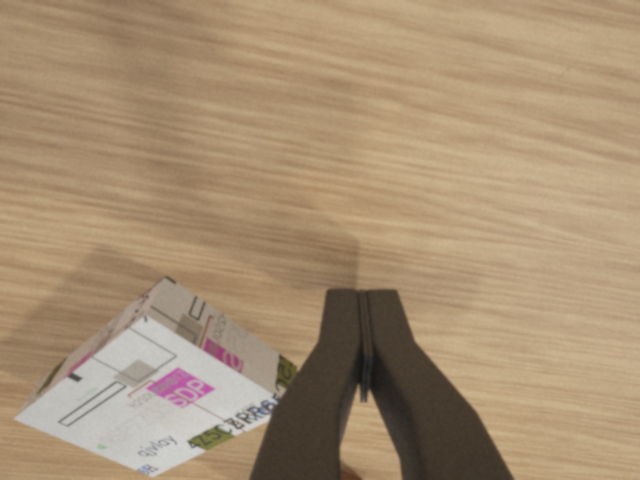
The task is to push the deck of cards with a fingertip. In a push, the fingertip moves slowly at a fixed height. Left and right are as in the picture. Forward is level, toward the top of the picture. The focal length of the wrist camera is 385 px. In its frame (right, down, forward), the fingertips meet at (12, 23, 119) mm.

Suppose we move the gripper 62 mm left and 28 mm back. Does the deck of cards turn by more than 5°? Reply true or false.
true

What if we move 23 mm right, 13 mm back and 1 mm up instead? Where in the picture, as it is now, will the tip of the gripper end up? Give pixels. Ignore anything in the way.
(427, 342)

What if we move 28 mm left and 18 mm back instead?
(272, 348)

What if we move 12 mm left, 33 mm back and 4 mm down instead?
(322, 368)
